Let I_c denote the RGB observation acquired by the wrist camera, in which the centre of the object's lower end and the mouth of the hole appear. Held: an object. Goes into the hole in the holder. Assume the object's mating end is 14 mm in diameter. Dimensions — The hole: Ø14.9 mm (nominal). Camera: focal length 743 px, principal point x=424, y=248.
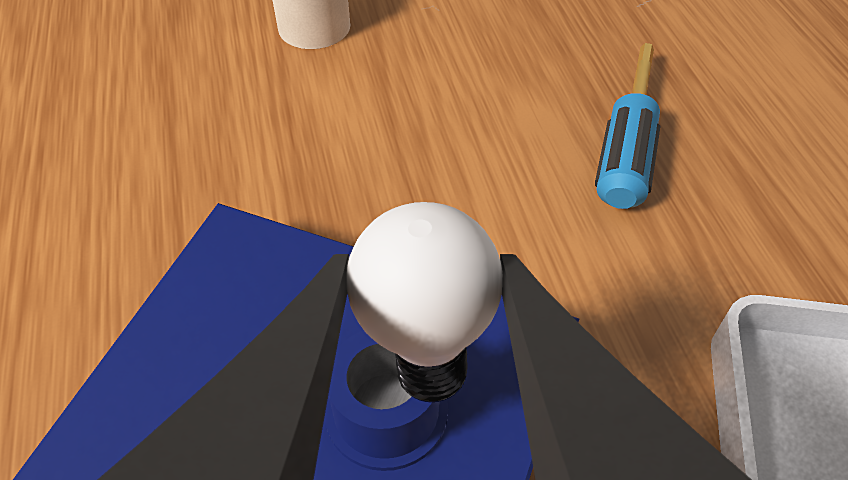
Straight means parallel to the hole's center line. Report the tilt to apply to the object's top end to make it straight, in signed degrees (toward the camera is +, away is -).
+3°

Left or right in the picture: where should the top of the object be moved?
Right

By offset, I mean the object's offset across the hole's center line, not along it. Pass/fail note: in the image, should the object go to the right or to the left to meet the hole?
To the left

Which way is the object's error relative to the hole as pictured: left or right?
Right

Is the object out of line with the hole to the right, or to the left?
right

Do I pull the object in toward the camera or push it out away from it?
Push it out away from the camera, 1.2 mm.
